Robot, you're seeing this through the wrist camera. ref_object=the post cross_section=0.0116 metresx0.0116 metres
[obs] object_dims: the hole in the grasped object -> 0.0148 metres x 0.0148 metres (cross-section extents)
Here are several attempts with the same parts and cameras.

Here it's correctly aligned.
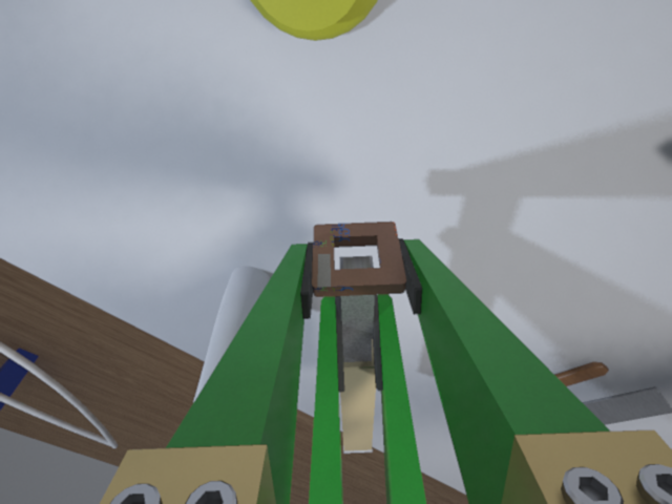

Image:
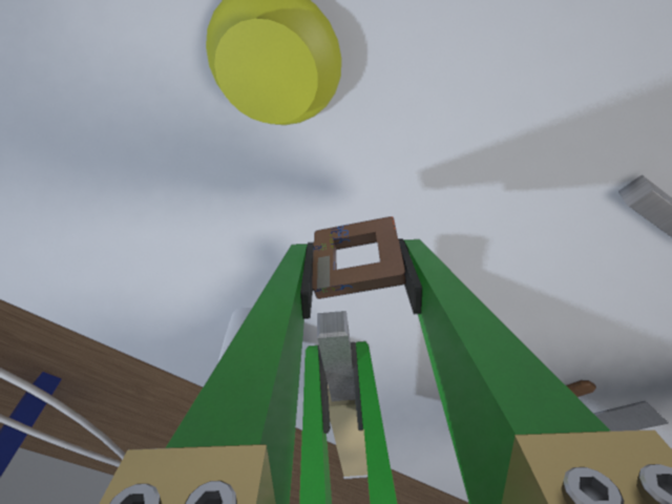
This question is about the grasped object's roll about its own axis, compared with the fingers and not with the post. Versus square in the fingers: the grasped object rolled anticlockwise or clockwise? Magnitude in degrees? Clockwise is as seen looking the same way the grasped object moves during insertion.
0°

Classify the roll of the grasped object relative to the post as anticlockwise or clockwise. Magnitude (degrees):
1° clockwise

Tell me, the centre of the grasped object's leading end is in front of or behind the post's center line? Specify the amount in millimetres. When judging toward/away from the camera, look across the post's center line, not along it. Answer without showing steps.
1.7 mm behind
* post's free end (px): (332, 322)
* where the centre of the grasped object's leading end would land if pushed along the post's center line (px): (362, 314)

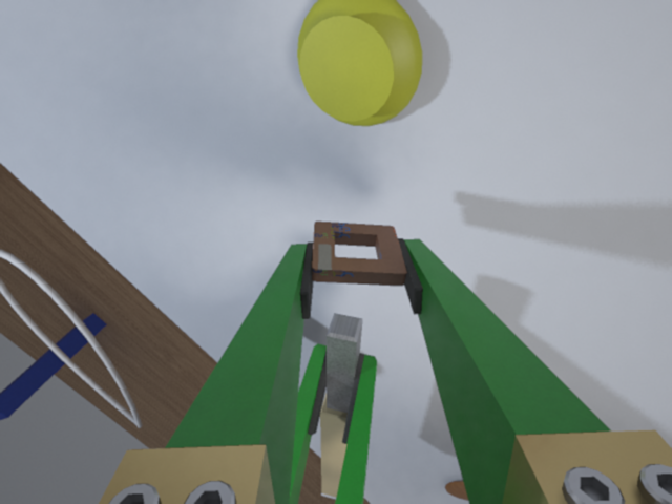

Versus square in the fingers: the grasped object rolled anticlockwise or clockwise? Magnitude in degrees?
1° anticlockwise

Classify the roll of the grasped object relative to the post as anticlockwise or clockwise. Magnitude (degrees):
15° anticlockwise

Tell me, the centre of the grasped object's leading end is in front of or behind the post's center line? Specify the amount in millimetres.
3.2 mm behind
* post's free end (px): (345, 325)
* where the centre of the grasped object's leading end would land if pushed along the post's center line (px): (351, 319)

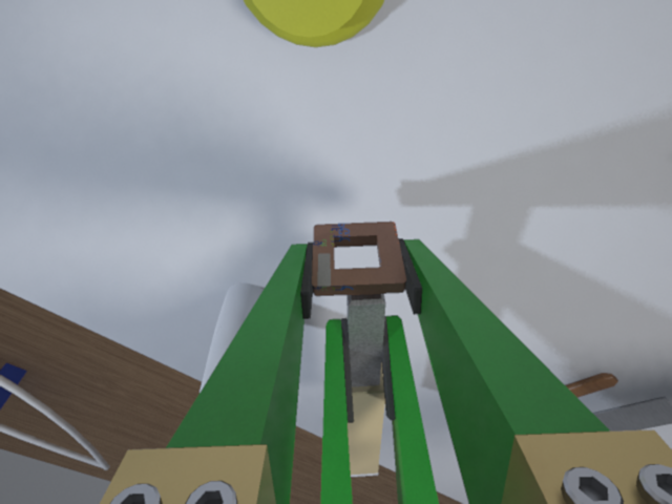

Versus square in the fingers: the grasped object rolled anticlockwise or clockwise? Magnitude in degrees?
0°

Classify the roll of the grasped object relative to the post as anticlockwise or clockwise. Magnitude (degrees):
2° clockwise

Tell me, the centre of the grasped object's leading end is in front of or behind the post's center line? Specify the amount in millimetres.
11.2 mm behind
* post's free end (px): (365, 288)
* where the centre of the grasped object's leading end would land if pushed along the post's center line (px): (356, 262)

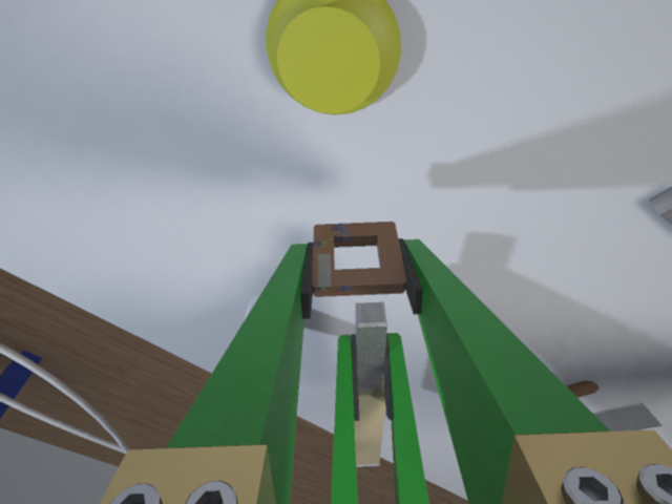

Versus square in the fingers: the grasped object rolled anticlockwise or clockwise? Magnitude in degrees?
0°

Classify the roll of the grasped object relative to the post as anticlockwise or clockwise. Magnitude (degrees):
0°

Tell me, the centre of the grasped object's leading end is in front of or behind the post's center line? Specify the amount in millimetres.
1.2 mm in front
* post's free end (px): (371, 312)
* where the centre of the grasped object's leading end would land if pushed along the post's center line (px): (356, 314)

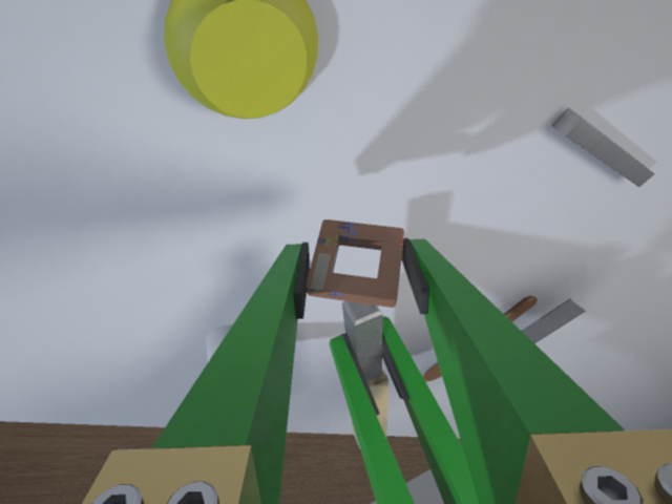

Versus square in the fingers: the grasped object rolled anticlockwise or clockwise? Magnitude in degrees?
12° clockwise

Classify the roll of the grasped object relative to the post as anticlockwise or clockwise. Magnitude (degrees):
34° clockwise

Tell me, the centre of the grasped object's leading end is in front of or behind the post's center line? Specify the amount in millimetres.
1.0 mm behind
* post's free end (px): (361, 306)
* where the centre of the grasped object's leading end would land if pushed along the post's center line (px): (359, 304)

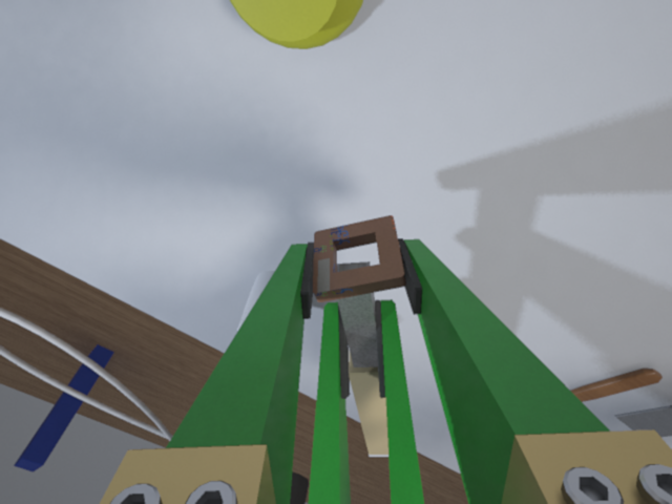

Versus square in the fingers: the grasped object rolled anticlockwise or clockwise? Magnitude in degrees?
0°

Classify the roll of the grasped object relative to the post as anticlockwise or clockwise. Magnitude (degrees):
4° anticlockwise

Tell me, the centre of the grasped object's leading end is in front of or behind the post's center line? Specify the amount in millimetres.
1.9 mm behind
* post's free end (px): (352, 272)
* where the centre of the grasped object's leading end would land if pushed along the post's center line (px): (359, 267)
